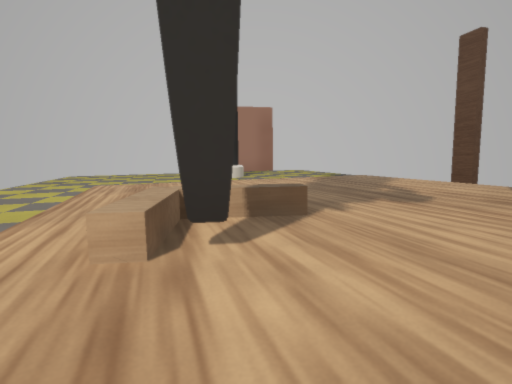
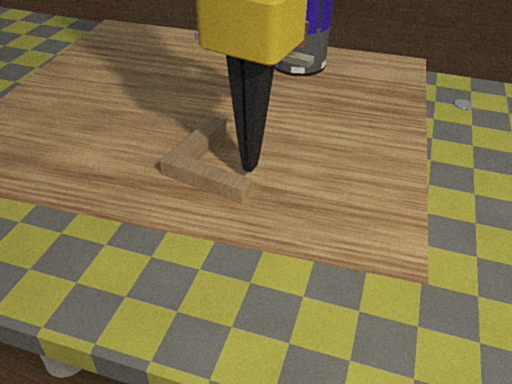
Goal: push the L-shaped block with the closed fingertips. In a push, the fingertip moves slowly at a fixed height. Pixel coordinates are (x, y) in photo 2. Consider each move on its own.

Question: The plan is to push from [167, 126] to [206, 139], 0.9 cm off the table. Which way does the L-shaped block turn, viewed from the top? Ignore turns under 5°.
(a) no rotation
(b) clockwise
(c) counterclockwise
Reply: b

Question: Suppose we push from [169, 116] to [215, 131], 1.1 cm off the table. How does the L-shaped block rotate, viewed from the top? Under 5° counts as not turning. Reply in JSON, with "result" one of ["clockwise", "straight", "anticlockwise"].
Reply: {"result": "clockwise"}

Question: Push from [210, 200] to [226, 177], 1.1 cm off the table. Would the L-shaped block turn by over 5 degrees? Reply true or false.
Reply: true

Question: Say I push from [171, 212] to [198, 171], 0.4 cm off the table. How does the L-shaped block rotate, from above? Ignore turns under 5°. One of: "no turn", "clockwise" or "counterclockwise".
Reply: no turn

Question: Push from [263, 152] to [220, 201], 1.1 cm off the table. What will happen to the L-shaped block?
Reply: It slides, and turns clockwise by about 30° (seen from above).

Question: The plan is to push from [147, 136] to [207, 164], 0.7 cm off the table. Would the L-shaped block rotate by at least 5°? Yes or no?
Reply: No
